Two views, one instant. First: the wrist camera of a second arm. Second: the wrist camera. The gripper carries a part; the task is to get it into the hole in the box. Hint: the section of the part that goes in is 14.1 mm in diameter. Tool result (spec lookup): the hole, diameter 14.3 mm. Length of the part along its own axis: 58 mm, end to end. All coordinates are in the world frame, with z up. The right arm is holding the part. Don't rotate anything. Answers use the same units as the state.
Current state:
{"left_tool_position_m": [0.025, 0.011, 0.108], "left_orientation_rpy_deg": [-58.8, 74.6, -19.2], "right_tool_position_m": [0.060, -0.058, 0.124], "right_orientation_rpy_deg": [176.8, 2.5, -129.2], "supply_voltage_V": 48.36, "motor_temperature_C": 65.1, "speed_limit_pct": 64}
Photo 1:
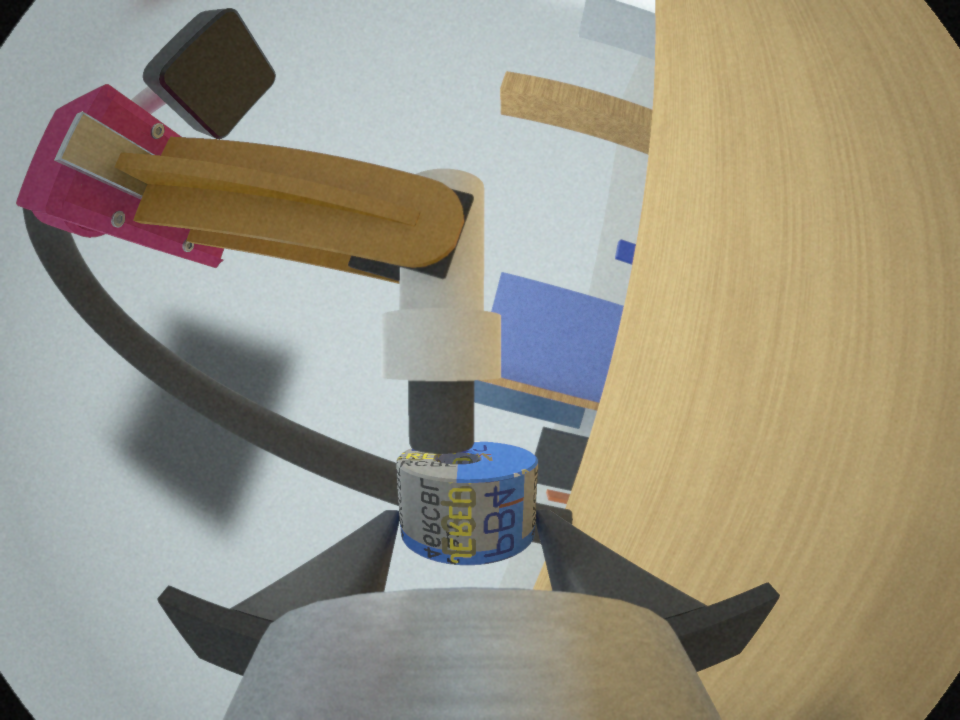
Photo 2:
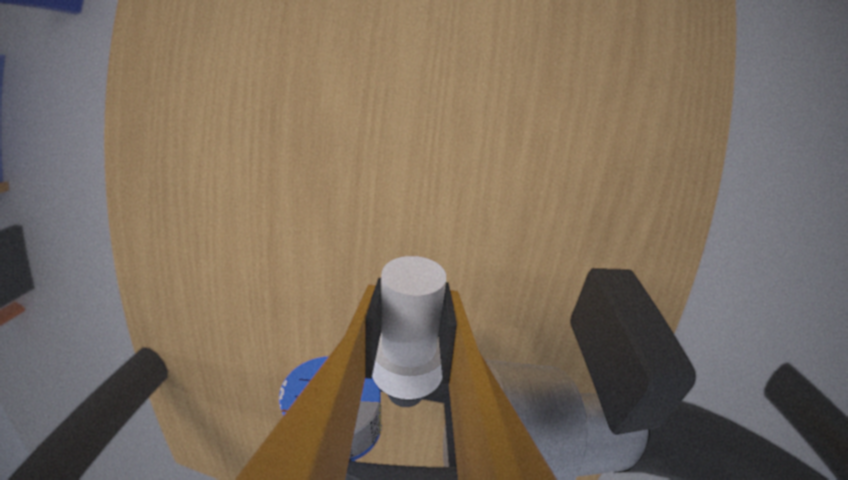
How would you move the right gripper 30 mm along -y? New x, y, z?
[0.060, -0.088, 0.124]
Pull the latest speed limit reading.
64%
